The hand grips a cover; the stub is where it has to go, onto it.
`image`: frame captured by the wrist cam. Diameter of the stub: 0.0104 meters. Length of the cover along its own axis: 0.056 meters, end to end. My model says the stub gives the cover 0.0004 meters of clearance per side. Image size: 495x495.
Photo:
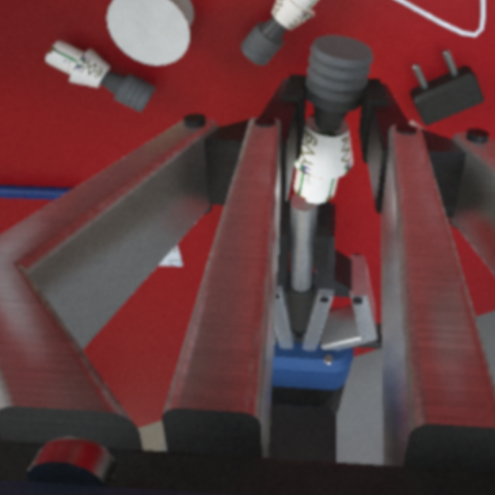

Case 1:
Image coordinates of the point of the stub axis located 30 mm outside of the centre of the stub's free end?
[307, 142]

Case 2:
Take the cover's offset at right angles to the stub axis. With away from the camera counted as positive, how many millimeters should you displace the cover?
2 mm

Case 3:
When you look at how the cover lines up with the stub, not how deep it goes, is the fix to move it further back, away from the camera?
Yes

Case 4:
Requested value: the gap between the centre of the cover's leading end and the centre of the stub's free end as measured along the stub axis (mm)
9 mm

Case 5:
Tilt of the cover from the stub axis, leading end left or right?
left

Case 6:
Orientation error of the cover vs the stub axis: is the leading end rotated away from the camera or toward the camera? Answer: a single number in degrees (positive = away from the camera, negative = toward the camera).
-5

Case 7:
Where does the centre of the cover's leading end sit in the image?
[314, 188]

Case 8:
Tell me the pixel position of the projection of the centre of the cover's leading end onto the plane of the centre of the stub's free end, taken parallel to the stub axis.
[313, 204]

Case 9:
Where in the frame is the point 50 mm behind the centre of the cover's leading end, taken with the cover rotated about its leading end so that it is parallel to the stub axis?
[321, 72]

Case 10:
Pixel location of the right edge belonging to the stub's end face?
[318, 201]
